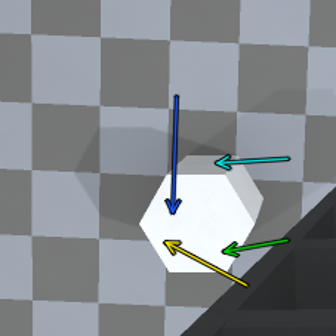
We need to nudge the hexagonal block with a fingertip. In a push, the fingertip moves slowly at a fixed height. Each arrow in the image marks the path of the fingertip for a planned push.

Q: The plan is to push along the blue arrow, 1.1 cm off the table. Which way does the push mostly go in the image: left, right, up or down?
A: down

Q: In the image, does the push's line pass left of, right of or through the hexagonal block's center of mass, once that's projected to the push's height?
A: Left of it

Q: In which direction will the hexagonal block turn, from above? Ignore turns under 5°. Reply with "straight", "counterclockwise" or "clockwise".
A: counterclockwise
